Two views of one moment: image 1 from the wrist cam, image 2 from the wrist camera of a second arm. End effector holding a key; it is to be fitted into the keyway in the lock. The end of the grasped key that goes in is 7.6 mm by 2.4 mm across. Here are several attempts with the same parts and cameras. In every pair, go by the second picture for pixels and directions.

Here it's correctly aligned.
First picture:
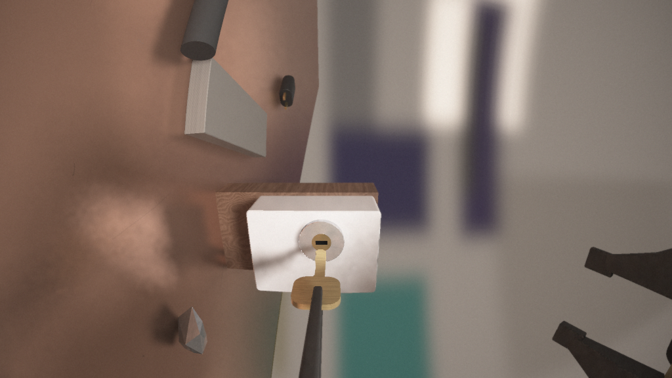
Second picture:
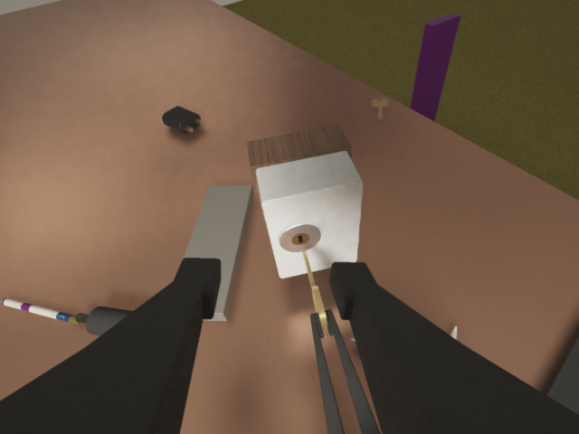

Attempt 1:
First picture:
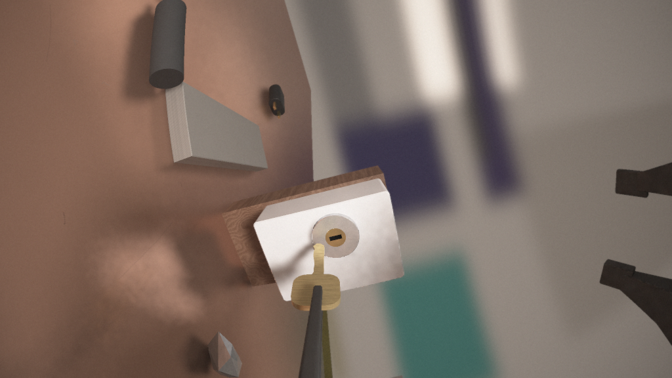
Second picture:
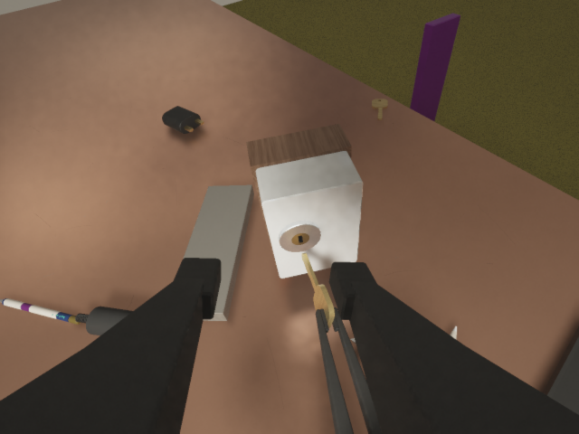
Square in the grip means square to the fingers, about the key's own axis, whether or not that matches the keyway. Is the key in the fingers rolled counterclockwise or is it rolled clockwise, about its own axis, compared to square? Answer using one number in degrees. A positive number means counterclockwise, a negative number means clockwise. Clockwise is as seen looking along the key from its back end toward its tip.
2
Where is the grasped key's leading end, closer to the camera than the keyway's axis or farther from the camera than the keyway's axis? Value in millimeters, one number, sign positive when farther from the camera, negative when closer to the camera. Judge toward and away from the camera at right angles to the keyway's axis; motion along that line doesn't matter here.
11
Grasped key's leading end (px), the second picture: (303, 254)
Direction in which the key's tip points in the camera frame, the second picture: [-0.28, -0.70, 0.66]
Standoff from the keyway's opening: 5 mm
